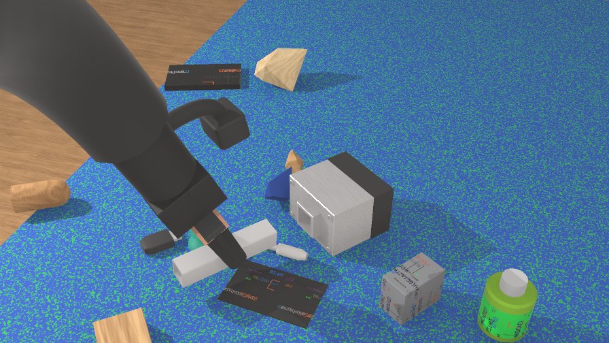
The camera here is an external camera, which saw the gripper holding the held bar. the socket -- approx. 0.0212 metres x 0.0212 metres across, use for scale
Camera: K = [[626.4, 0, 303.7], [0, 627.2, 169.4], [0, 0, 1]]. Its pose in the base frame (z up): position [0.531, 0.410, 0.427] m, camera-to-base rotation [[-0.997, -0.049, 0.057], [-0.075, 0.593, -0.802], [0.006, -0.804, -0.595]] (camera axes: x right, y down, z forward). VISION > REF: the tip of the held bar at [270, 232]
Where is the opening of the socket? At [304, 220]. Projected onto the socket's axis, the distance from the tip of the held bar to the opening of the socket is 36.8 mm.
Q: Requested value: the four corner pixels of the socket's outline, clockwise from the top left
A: [298, 206], [310, 217], [310, 234], [298, 222]
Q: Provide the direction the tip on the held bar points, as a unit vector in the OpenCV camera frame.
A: [0.83, -0.33, 0.46]
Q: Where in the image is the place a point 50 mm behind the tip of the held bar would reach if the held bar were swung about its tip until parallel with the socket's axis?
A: [223, 253]
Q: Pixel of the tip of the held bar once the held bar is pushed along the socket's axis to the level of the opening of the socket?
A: [303, 217]
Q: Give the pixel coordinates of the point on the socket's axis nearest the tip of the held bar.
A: [272, 234]
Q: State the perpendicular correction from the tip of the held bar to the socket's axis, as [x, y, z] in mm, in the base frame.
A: [-1.5, 1.9, -1.5]
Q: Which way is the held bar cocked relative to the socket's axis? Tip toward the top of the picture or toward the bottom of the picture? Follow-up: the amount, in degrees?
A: 0.0°
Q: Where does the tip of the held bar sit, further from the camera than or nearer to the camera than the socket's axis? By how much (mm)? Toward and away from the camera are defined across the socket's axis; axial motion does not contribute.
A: Can't tell exactly from this view: probably between 4 mm nearer and 6 mm further. A closer look or another angle would help.
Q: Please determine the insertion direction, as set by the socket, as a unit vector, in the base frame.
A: [-0.78, -0.62, 0.00]
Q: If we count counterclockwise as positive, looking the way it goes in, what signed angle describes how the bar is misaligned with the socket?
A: -8.3°
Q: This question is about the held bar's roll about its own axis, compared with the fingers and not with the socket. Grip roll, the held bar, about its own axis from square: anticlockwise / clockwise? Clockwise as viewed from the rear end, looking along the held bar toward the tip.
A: clockwise
